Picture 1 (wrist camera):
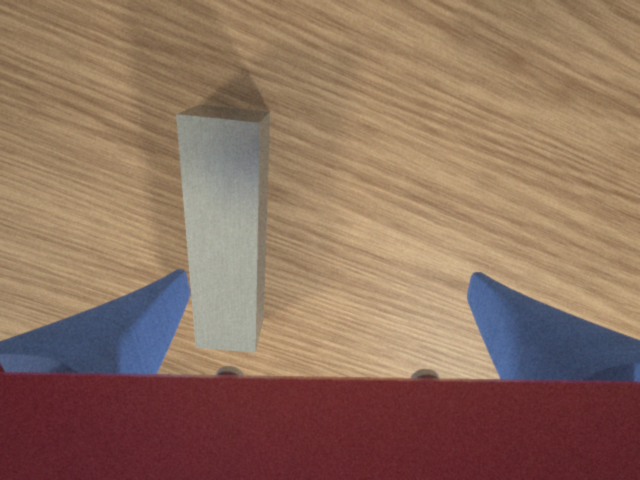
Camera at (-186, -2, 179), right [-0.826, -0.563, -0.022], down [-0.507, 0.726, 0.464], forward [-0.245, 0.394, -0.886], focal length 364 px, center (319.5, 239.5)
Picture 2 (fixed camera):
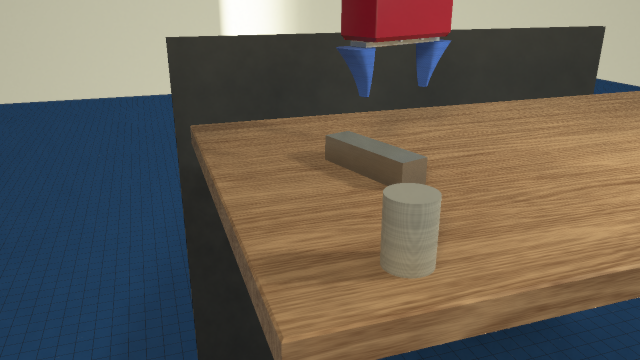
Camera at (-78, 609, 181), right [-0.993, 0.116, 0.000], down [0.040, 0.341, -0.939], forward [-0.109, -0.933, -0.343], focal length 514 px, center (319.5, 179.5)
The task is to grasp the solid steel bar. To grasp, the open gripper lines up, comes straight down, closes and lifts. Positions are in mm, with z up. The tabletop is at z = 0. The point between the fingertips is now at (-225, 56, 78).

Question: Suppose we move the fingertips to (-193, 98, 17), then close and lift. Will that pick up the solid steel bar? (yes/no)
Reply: yes
